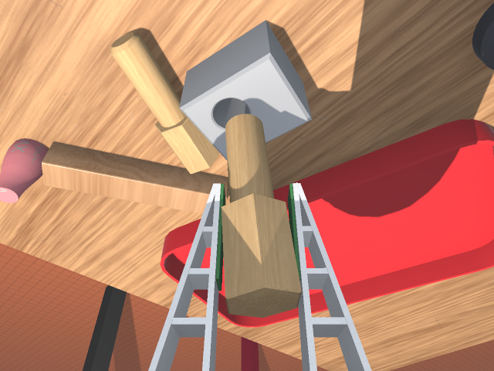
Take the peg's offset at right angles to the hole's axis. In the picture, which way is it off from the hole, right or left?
right
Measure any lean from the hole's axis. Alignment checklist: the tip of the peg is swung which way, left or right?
left
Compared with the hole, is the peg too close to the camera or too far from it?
Too close
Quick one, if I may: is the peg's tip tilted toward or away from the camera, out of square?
Toward
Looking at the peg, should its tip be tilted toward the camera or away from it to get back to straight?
away
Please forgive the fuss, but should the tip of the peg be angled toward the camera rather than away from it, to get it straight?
No
